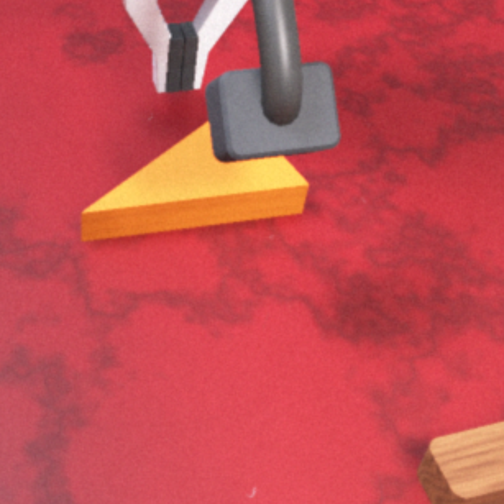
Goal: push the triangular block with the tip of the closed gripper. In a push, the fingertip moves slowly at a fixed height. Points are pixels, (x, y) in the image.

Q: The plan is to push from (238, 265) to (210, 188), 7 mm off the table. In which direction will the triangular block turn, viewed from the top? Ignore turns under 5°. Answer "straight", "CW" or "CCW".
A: straight
